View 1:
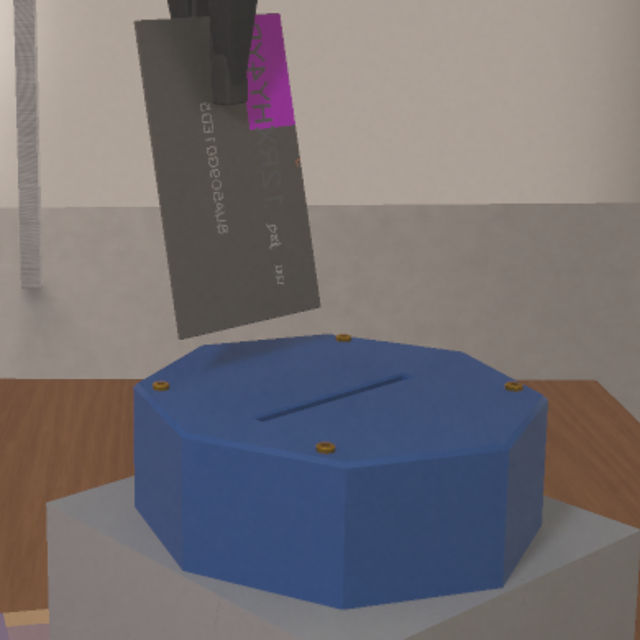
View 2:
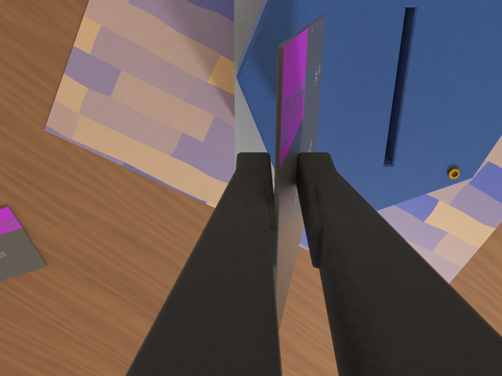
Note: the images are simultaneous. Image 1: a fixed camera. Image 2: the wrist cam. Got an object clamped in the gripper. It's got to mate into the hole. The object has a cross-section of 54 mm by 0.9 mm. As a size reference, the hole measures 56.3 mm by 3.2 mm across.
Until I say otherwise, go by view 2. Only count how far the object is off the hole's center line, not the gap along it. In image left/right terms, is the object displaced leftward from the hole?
Yes
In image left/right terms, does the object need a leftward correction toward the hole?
No
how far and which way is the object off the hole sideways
30.6 mm left
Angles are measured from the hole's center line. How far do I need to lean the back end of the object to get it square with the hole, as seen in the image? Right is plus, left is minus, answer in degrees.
12.4°
